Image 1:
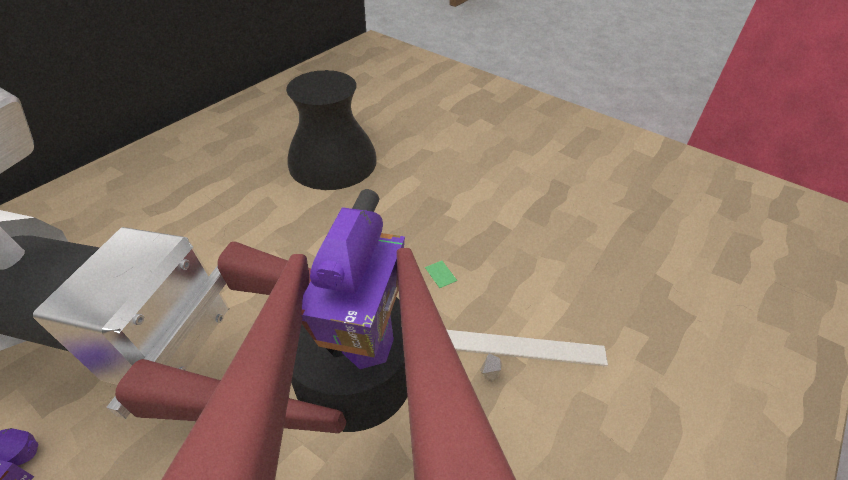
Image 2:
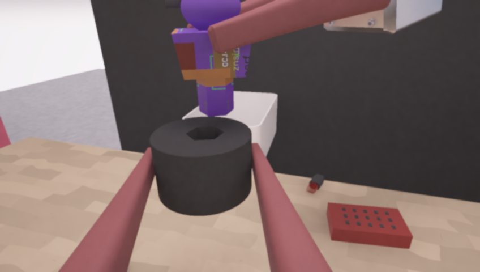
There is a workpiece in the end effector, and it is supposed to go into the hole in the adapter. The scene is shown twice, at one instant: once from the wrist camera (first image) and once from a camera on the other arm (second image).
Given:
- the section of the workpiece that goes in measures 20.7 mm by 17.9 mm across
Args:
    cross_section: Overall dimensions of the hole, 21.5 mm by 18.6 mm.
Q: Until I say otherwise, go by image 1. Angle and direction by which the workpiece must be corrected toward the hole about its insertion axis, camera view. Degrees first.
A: 3° clockwise

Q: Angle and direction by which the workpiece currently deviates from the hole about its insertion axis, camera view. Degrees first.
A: 3° counterclockwise

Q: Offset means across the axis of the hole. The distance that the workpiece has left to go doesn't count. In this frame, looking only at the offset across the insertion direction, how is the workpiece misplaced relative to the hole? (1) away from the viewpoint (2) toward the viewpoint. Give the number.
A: 2

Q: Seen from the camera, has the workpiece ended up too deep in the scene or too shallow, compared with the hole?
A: Too shallow

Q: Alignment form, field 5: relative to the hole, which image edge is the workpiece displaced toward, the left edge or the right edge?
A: Right edge

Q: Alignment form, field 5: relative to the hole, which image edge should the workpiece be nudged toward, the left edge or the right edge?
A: Left edge

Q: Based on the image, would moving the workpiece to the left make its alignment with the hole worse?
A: No

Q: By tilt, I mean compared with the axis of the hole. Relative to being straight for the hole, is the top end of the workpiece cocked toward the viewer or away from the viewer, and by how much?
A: Away from the viewer, 2°

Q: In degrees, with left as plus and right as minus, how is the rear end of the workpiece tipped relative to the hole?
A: +2°
